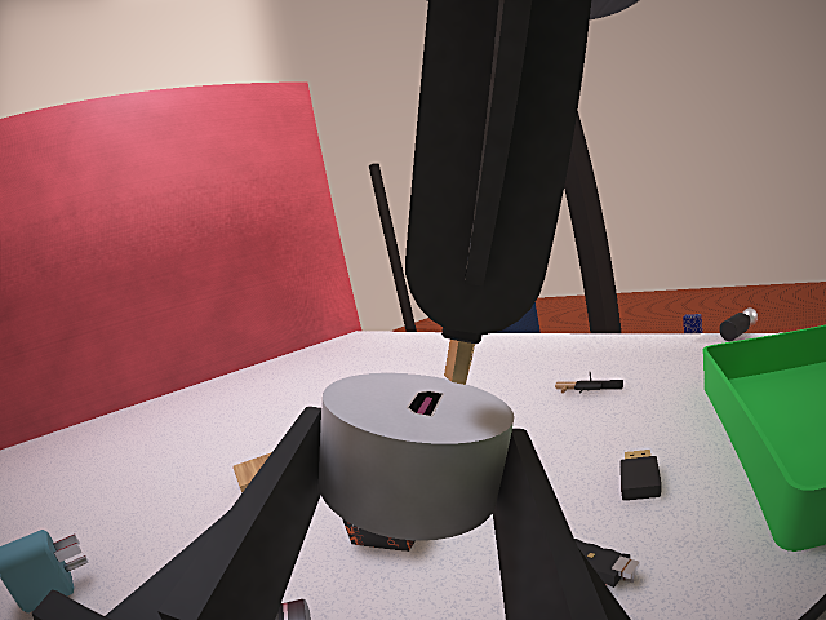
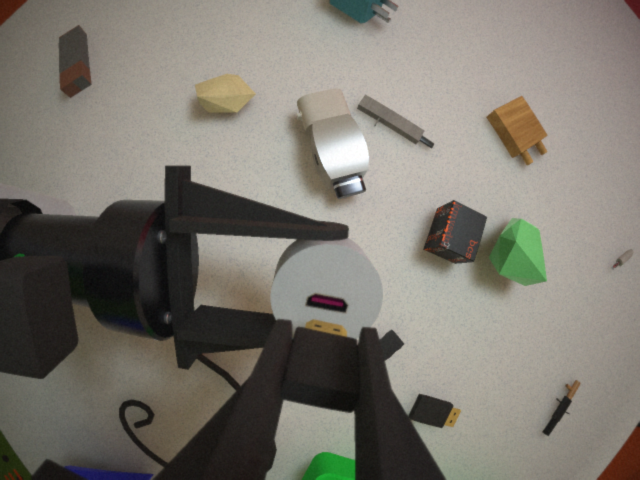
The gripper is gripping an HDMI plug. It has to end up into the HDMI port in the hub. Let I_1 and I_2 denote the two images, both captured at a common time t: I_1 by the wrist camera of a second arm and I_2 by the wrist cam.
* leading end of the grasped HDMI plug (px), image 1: (458, 370)
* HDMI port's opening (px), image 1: (425, 402)
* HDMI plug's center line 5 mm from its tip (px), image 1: (462, 346)
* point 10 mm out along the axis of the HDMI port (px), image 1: (431, 355)
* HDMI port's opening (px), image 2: (327, 302)
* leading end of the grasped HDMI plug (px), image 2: (326, 327)
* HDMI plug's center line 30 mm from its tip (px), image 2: (320, 382)
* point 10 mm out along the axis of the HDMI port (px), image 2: (330, 315)
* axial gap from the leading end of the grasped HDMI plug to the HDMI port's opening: 7.9 mm
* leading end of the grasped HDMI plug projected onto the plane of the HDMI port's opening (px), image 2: (324, 317)
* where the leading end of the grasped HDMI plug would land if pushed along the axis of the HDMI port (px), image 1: (452, 406)
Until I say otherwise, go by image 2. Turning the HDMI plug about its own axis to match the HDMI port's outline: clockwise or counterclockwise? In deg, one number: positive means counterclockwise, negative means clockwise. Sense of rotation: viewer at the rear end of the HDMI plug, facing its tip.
-1
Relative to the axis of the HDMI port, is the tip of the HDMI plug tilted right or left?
right
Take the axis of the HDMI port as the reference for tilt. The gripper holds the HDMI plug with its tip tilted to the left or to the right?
The tip is tilted to the right.
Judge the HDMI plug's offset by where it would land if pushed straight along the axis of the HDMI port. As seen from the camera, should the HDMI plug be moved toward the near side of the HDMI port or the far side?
near
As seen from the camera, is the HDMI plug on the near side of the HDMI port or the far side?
far
